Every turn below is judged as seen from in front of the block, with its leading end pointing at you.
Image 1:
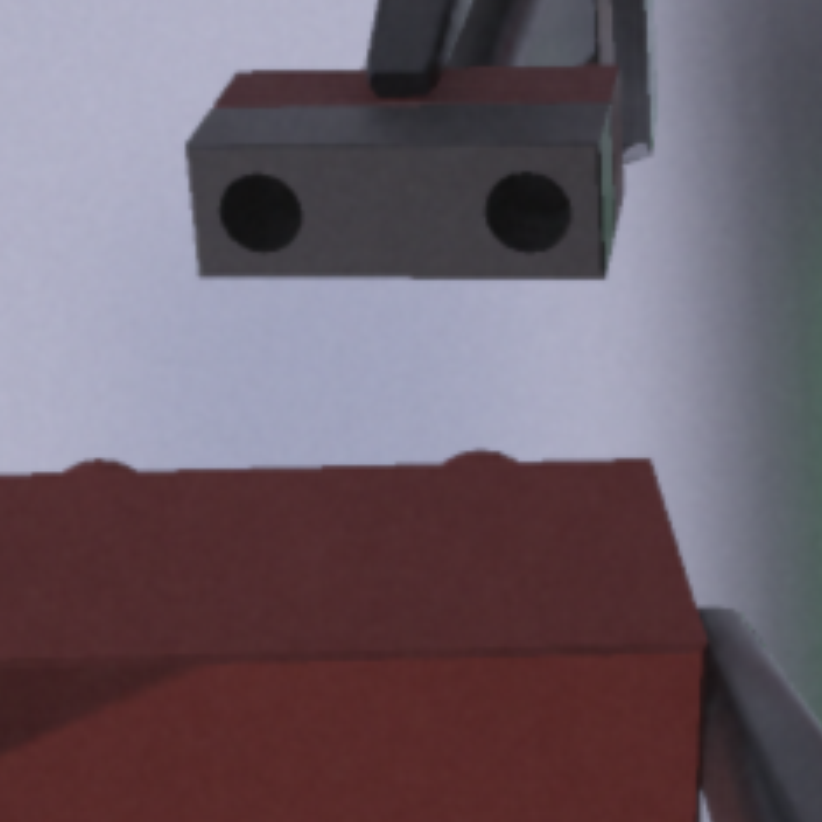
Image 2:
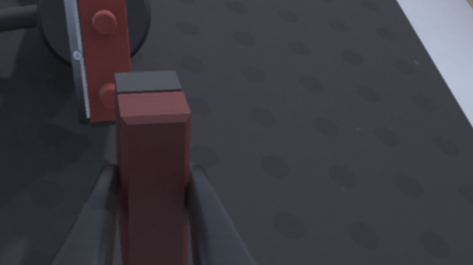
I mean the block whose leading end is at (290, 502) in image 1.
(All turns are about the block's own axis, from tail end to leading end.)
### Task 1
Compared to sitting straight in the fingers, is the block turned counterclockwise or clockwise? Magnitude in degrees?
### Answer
Clockwise, 1 degree
